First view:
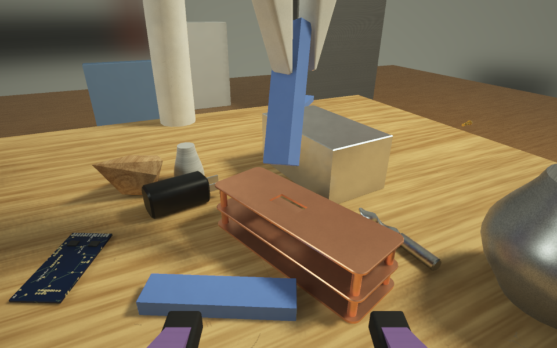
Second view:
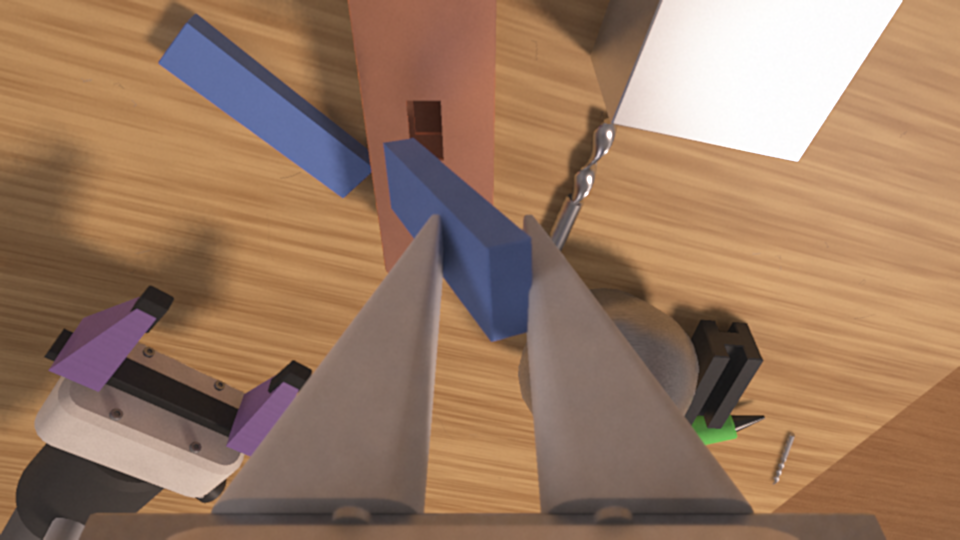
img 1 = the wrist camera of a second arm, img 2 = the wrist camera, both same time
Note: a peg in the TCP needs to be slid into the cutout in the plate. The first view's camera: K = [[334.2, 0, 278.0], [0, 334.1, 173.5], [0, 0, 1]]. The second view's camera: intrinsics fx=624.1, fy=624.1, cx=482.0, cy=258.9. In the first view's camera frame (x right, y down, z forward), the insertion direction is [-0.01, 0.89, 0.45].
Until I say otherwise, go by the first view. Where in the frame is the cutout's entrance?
(287, 203)

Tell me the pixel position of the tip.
(280, 164)

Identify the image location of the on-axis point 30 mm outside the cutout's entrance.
(289, 160)

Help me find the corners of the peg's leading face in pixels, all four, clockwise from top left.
(262, 163), (287, 165), (298, 166), (273, 164)

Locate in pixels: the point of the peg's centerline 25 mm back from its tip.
(284, 122)

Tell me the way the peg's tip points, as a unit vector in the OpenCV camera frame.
[-0.09, 1.00, 0.00]

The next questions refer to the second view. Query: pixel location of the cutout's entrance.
(425, 131)

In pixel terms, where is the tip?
(401, 173)

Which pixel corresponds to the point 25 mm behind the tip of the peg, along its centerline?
(425, 198)

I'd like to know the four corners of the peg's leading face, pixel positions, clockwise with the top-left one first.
(382, 142), (413, 137), (419, 202), (390, 207)

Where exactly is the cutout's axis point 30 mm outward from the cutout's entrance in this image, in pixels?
(418, 181)

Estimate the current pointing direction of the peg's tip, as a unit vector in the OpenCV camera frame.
[-0.37, -0.39, 0.84]

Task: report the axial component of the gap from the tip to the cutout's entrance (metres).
0.0283

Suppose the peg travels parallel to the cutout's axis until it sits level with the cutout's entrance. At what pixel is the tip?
(409, 127)

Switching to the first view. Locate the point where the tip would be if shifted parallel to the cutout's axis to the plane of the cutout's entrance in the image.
(280, 205)

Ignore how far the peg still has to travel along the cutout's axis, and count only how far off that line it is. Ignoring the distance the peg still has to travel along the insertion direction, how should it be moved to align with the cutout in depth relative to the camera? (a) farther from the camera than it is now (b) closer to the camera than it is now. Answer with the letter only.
a

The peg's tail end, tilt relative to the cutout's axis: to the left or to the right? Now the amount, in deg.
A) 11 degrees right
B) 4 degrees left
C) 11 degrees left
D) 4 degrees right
D

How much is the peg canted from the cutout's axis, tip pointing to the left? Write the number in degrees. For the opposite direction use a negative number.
4

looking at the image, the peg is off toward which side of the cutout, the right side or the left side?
the left side

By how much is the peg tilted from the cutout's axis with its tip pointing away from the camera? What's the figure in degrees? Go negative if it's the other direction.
-26
